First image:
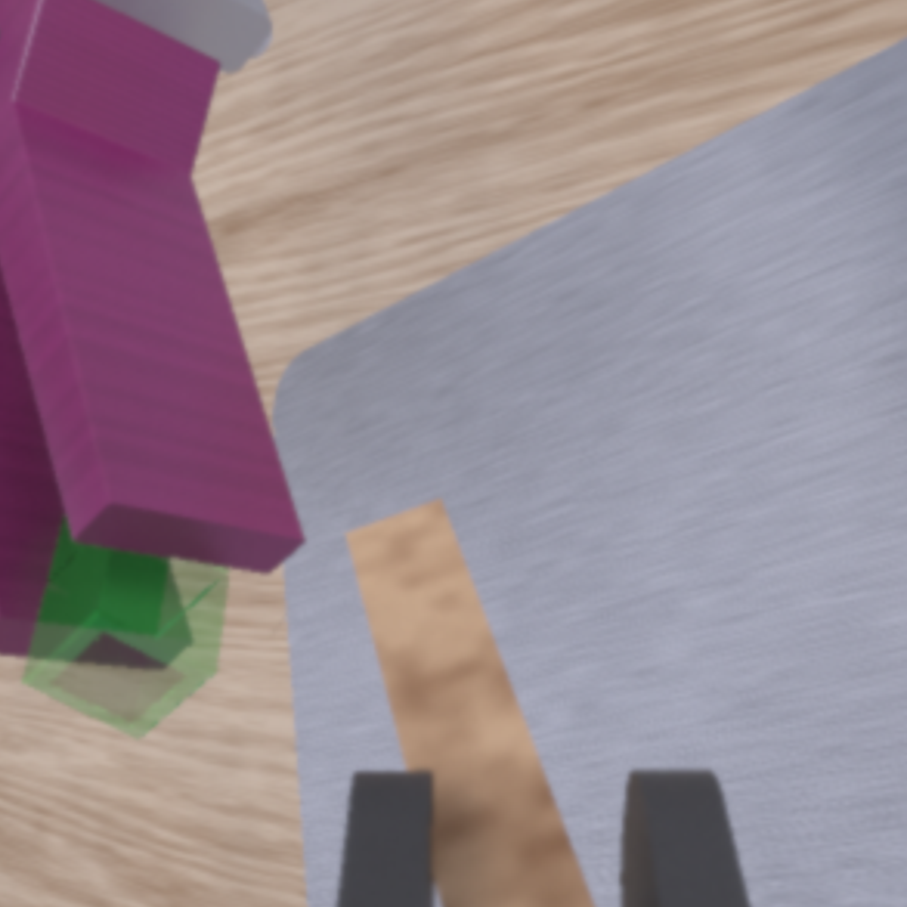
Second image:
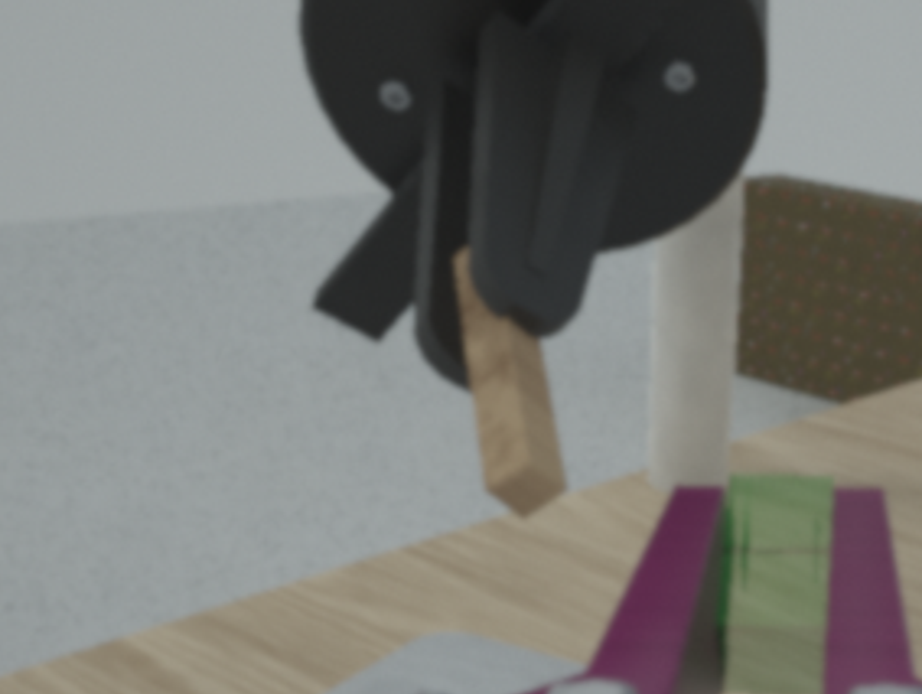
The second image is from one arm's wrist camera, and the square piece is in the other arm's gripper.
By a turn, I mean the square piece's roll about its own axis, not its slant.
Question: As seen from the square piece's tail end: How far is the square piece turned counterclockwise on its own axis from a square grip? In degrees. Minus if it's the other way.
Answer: 17
